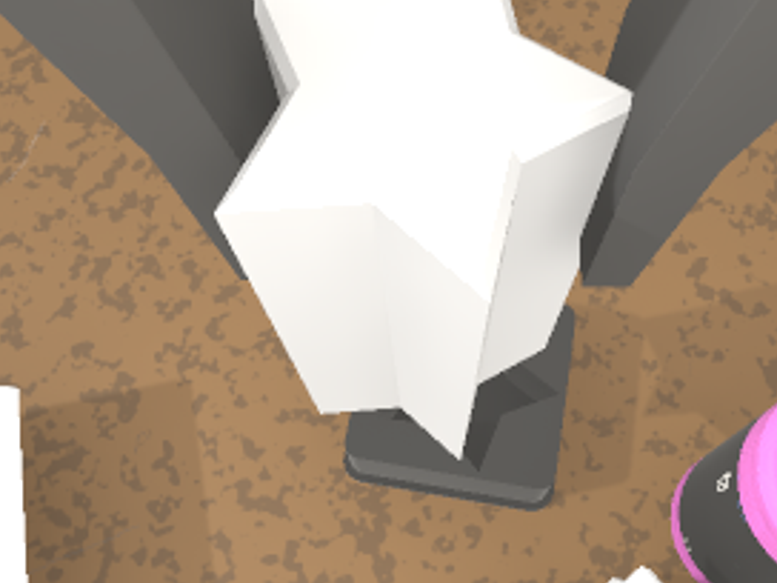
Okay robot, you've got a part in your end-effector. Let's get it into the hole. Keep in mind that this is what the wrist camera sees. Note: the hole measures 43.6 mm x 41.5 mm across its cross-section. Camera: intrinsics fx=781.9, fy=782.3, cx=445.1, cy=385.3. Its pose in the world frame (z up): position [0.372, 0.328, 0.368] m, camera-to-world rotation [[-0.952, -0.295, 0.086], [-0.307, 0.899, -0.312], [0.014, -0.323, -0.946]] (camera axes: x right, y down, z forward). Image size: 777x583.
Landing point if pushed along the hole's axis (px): (425, 414)
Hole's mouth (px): (463, 377)
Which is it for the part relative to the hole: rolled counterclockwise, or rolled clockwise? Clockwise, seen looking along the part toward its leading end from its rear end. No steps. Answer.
Counterclockwise
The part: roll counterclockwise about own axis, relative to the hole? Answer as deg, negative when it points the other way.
9
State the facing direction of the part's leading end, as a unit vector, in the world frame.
[0.02, -0.04, -1.00]
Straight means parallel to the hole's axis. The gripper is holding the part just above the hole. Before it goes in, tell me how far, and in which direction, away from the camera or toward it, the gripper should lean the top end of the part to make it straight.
2 degrees, away from the camera
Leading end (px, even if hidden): (423, 348)
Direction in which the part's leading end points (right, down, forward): [-0.02, 0.29, 0.96]
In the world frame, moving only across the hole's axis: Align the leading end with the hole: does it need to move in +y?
No
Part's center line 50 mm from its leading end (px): (419, 211)
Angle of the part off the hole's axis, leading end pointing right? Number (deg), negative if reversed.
0
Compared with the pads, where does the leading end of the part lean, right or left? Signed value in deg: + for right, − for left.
0
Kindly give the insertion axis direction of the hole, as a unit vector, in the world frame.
[0.00, 0.00, -1.00]
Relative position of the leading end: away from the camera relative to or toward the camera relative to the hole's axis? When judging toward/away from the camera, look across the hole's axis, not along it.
Toward
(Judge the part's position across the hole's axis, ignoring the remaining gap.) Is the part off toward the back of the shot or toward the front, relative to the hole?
Toward the front
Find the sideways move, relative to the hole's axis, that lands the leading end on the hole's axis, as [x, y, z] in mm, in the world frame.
[-5.7, -11.3, 0.0]
